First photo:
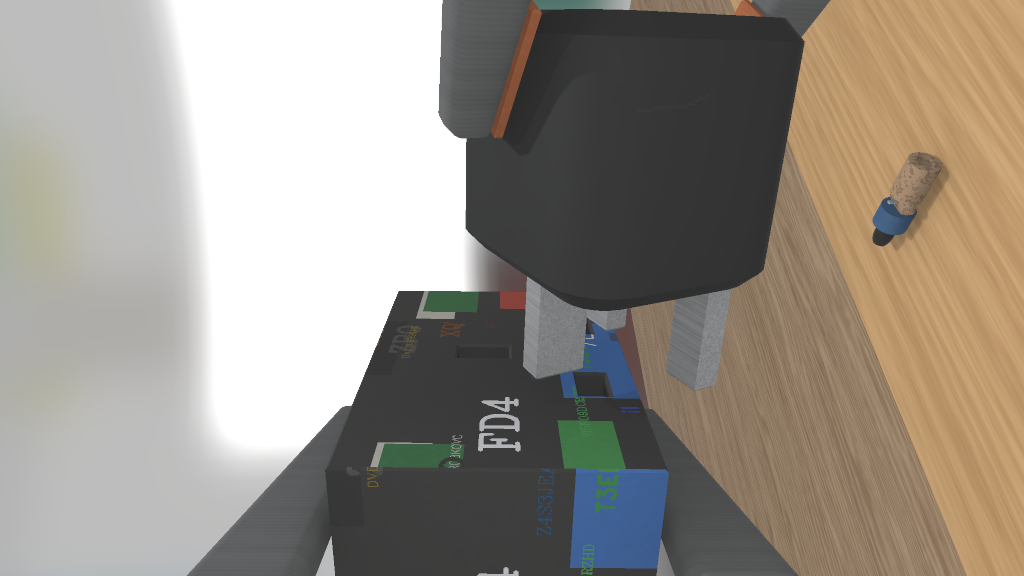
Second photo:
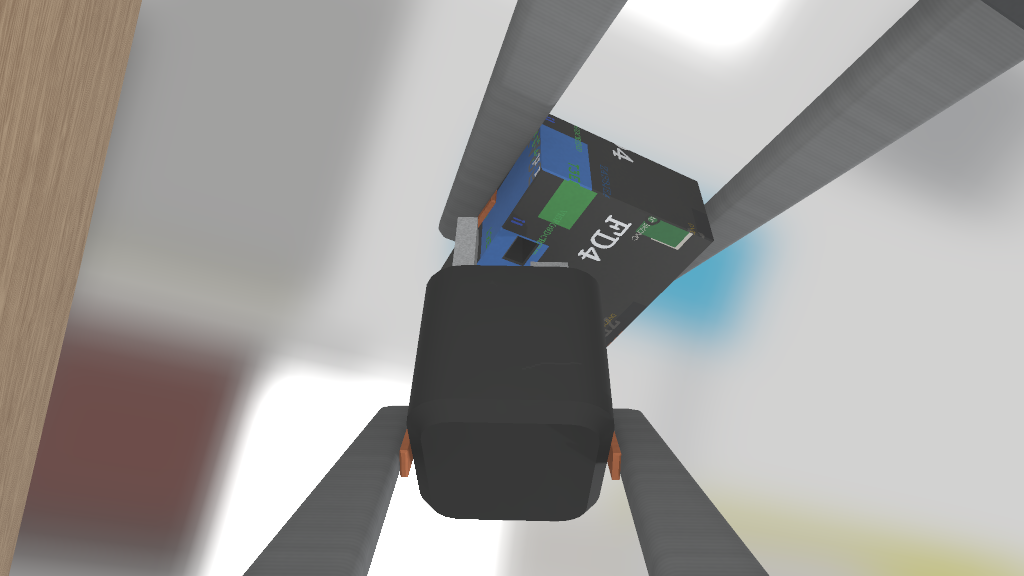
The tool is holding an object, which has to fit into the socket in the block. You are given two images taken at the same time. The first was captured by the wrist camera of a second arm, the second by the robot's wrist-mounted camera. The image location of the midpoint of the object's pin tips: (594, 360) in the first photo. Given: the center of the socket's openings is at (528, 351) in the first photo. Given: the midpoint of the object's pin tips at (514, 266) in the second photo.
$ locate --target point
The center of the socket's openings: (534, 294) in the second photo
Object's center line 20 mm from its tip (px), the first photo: (605, 237)
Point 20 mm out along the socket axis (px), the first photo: (531, 237)
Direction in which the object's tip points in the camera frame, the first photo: [-0.03, 0.93, 0.36]
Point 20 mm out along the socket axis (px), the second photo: (535, 364)
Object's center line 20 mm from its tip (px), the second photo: (512, 337)
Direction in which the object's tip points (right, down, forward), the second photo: [0.02, -0.72, 0.69]
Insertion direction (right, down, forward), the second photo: [0.01, -0.74, 0.68]
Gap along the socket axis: 2.9 mm
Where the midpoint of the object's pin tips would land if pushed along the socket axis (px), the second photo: (514, 257)
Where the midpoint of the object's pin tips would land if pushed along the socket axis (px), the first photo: (593, 377)
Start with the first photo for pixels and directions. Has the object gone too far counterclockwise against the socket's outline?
Yes
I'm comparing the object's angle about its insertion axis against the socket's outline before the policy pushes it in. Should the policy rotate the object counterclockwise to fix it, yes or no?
No.
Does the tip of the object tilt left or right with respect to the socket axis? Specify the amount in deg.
1° left
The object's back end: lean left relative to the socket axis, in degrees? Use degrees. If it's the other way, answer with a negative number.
-1
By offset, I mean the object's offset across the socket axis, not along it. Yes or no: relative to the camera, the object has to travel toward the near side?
No
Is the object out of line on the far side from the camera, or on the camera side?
On the camera side, 7.8 mm.
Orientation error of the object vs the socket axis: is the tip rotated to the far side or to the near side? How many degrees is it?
1° to the far side
